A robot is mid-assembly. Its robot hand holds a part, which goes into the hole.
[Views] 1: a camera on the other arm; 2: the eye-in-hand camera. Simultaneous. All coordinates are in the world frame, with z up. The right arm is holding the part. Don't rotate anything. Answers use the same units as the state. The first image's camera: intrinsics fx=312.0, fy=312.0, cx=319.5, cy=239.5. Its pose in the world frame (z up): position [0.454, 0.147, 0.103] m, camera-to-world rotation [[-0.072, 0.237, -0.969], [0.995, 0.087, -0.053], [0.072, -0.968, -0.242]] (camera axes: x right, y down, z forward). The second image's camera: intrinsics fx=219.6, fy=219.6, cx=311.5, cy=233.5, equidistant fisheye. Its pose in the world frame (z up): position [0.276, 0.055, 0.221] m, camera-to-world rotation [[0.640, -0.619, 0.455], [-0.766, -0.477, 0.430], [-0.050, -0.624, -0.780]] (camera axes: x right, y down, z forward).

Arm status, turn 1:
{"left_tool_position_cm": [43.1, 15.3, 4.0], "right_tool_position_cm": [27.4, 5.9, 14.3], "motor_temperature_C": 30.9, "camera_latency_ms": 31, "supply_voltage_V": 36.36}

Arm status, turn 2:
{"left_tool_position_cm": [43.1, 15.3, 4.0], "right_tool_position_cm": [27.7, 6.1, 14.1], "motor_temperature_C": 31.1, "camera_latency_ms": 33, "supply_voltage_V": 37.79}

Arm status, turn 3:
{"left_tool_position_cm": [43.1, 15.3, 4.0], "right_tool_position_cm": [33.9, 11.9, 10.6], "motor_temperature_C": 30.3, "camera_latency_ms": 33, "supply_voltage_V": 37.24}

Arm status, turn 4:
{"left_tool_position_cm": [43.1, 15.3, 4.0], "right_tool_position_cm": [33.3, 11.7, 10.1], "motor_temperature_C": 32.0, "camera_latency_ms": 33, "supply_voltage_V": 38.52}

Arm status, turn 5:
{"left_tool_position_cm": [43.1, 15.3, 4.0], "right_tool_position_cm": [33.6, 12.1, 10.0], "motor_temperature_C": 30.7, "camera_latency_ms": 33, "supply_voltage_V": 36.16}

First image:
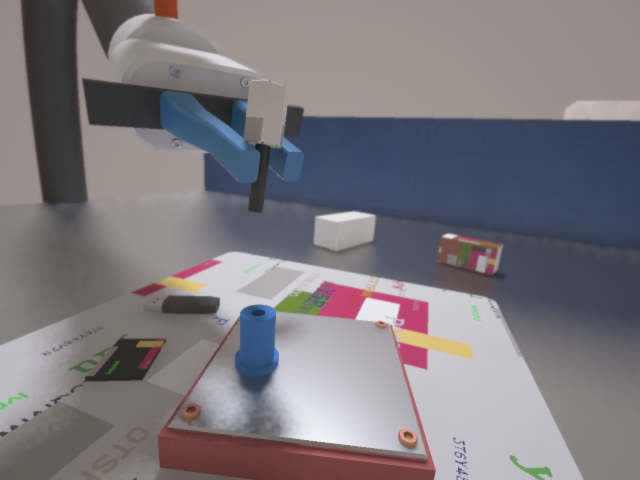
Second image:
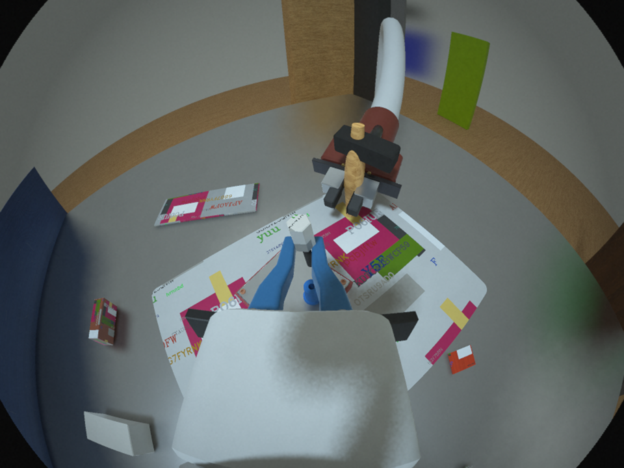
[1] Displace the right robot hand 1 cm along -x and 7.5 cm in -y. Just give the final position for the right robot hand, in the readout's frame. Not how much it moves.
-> [32.6, 4.6, 10.0]
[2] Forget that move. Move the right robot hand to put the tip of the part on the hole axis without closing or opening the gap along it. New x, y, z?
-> [33.6, 12.3, 10.0]
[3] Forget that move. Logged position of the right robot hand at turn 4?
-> [33.3, 11.7, 10.1]
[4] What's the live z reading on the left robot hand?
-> 4.0 cm
